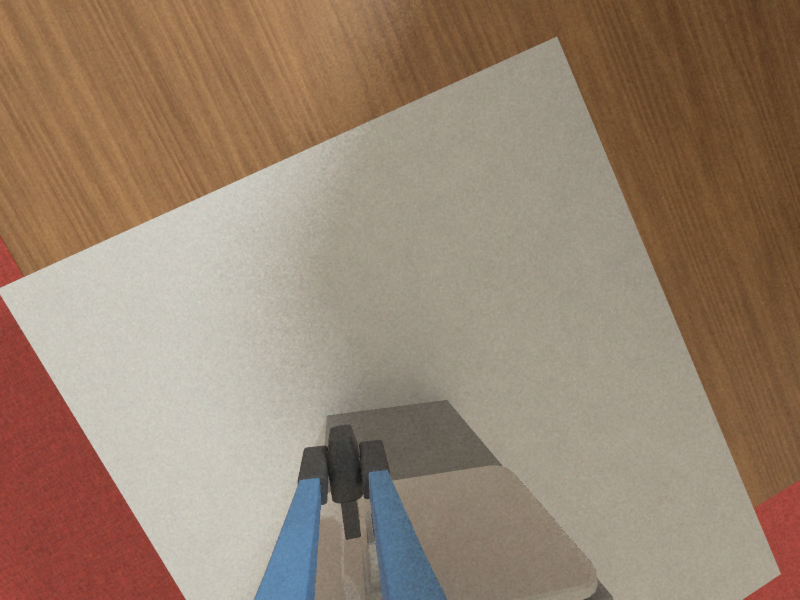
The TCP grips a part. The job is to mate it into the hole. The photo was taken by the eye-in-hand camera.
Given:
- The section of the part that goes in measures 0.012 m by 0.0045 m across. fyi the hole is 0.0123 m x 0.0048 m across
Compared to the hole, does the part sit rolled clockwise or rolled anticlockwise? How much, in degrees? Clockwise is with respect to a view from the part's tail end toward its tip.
0°
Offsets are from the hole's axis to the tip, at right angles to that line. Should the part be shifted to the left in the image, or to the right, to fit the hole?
It should be shifted to the right.
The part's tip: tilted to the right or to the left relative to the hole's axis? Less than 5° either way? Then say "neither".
neither
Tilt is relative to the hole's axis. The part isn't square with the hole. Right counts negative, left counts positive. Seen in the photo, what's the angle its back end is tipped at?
2°
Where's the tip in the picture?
[352, 526]
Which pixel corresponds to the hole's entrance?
[380, 523]
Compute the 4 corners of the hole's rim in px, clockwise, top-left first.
[370, 513], [385, 510], [390, 535], [374, 538]
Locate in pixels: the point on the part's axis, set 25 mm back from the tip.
[342, 446]
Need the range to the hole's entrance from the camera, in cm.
14.3 cm
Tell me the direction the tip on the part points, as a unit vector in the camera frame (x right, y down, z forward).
[0.12, 0.99, 0.06]
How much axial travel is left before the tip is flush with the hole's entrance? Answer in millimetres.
0 mm
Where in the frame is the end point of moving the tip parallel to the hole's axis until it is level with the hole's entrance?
[352, 527]
